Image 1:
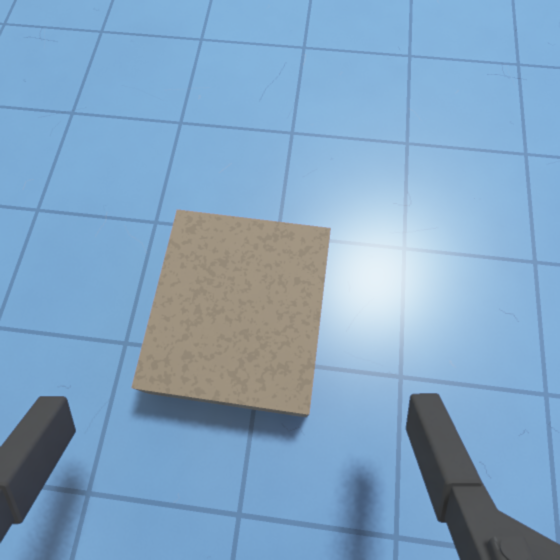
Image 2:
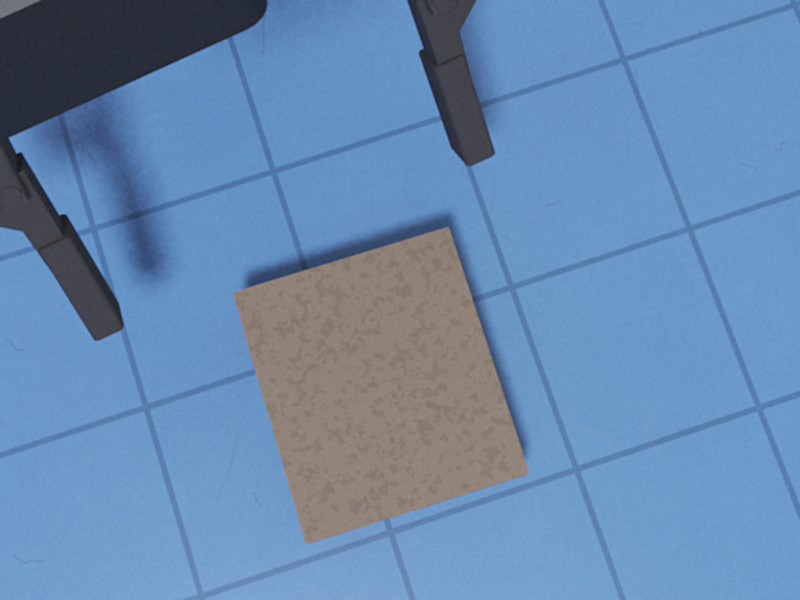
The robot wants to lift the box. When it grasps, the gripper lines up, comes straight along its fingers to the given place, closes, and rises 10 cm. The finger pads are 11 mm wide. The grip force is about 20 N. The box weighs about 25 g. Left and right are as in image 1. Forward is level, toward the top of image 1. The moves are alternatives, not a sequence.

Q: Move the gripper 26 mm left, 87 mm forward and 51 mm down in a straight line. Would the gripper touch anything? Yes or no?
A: Yes

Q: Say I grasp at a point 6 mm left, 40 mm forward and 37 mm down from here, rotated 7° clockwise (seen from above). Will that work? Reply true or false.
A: true

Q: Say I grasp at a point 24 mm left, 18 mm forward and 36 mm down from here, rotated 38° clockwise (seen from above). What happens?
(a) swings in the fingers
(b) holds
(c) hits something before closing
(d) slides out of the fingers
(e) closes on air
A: d
